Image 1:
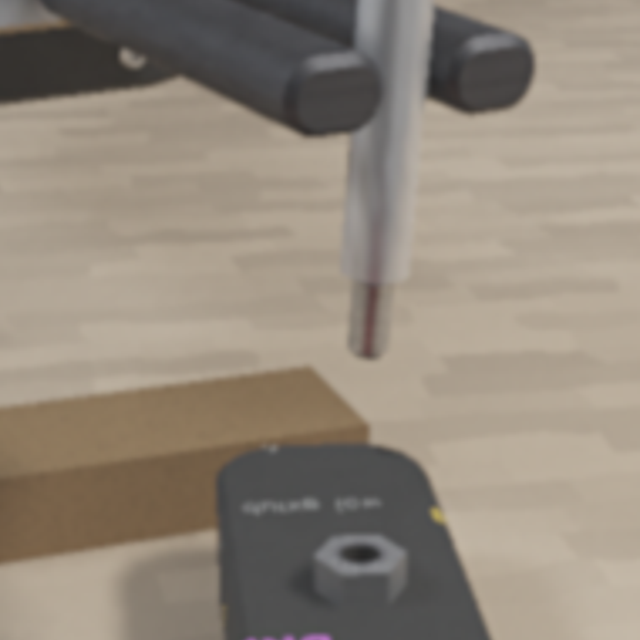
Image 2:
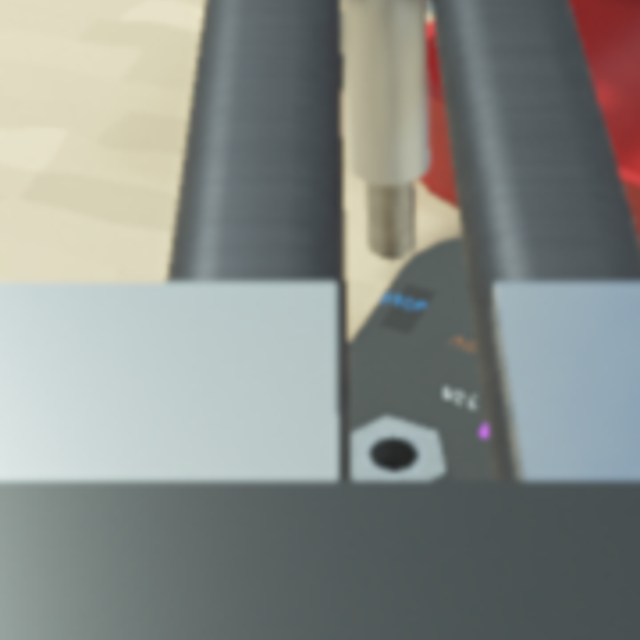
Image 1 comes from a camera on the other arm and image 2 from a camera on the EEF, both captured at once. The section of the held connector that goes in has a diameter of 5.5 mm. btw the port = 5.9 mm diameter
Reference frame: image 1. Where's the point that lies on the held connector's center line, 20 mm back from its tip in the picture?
(379, 200)
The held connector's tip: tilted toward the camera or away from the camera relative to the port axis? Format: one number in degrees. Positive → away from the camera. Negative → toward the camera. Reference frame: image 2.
-2
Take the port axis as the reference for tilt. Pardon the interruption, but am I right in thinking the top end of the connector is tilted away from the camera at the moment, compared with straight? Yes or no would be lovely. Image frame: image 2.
Yes
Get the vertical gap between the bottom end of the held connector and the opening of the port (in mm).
28.9
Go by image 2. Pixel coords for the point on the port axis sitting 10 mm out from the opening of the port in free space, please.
(395, 386)
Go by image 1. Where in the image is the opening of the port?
(360, 554)
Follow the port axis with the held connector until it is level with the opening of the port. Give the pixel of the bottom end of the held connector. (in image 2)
(387, 456)
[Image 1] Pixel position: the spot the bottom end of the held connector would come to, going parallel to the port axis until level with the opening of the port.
(363, 552)
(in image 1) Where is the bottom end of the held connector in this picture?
(367, 354)
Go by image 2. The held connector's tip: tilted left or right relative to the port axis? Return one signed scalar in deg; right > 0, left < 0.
2
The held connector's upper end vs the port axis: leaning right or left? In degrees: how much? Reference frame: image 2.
2° left
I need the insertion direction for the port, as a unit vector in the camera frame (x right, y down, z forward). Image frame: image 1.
[-0.02, 0.84, 0.55]
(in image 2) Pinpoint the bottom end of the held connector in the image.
(391, 250)
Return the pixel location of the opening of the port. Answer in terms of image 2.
(393, 454)
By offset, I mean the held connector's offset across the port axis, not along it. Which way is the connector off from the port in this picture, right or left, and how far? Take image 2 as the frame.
Left, 0.7 mm
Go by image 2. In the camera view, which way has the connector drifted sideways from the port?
To the left
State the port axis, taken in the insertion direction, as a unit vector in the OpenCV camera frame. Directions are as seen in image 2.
[0.00, 0.92, 0.39]
